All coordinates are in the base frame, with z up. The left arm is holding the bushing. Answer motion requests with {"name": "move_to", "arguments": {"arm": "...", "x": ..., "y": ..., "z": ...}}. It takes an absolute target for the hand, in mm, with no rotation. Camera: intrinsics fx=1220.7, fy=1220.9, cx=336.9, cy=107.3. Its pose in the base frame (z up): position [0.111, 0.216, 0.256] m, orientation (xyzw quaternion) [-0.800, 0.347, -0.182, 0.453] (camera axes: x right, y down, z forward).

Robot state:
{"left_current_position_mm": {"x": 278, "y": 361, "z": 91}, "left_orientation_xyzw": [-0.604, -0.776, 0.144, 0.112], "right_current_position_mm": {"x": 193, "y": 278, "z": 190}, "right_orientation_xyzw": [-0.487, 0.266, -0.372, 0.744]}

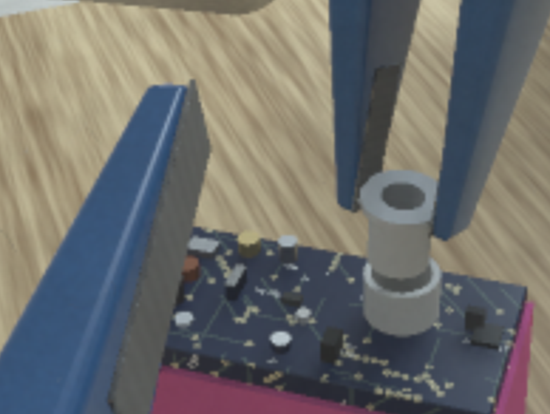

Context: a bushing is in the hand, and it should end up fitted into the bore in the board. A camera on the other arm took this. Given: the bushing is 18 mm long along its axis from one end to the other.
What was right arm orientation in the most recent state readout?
[-0.487, 0.266, -0.372, 0.744]
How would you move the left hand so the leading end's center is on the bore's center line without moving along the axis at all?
{"name": "move_to", "arguments": {"arm": "left", "x": 281, "y": 362, "z": 91}}
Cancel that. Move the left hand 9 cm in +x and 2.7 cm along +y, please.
{"name": "move_to", "arguments": {"arm": "left", "x": 368, "y": 388, "z": 91}}
